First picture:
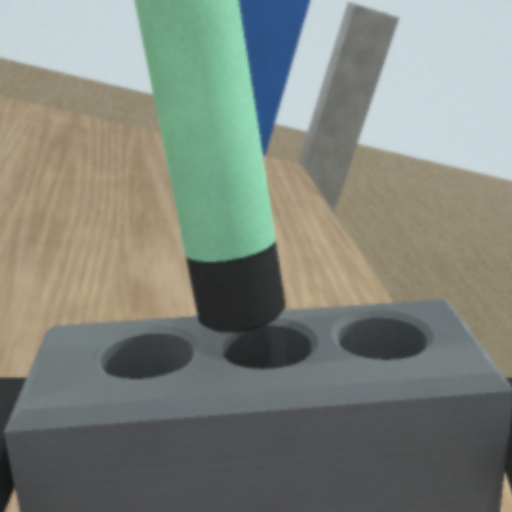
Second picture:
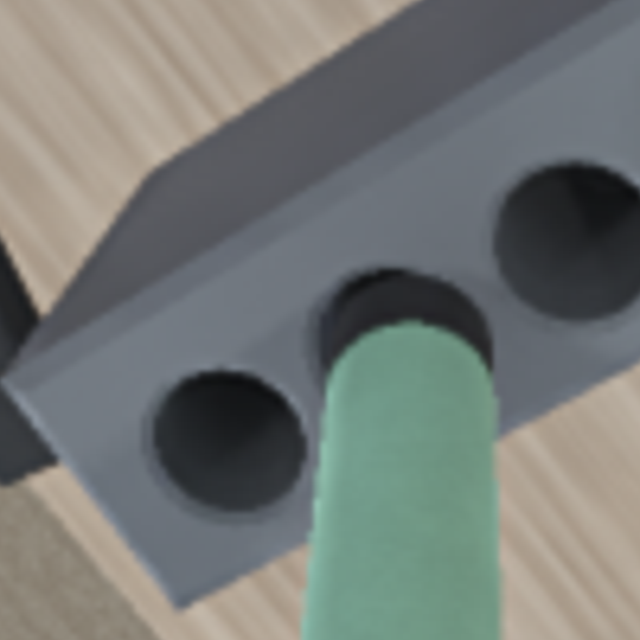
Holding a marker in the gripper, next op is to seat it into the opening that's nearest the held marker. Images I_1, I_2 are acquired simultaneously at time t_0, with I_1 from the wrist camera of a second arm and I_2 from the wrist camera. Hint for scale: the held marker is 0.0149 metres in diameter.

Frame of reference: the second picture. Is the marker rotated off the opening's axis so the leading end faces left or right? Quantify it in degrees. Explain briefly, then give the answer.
Leading end at x=412, y=345
50 mm back along its center line: x=403, y=607
If it were straight, that would be at x=313, y=607
The difference has a component of 83.1 px right
At about 13.24 px/mm, that's 83.1 / 13.24 = 6.3 mm
Its rear end leans asin(6.3 / 50) = 7° that way, so its leading end points left
Answer: Left, 7°

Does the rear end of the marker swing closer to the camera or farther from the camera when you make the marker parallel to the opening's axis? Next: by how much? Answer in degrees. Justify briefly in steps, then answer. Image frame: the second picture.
If it were straight, the marker would be seen about 25° from end-on
It's seen about 23° from end-on
Its rear end leans 25 - 23 = 2° closer to the camera, so its leading end points farther from the camera
Answer: Farther, 2°

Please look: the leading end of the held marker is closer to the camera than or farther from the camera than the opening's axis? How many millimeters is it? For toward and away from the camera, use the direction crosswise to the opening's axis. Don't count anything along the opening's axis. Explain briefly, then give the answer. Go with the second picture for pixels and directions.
The second picture: leading end at x=412, y=345, opening at x=395, y=350
The first picture: leading end at x=242, y=315, opening at x=266, y=341
Let g be the gap along the axis, d the offset away from the second picture's camera, and s the offset to the right in the second picture
s ≈ 1.3 mm
In the second picture it looks -1.0 mm out along the axis: 0.42 g + 0.91 d - 0.01 s = -1.0
In the first picture it looks 4.5 mm out along the axis: 0.87 g + 0.32 d + 0.38 s = 4.5
Solving: g = 6.0 mm, d = -3.9 mm
Answer: Closer, 3.9 mm

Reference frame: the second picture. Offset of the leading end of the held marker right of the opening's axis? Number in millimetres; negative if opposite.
1.3
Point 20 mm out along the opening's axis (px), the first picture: x=263, y=234
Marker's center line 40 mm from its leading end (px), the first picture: x=200, y=75
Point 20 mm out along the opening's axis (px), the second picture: x=360, y=440
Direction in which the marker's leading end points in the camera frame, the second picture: [0.04, -0.51, 0.86]
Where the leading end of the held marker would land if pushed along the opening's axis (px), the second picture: x=421, y=320
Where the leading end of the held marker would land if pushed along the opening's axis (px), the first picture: x=244, y=347

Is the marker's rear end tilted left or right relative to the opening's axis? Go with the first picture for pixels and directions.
Left

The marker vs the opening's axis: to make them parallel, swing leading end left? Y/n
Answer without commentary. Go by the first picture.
Yes

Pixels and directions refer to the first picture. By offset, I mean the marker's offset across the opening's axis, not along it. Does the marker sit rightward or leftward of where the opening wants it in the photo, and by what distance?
Leftward, 3.9 mm

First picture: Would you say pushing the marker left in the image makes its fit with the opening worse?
Yes
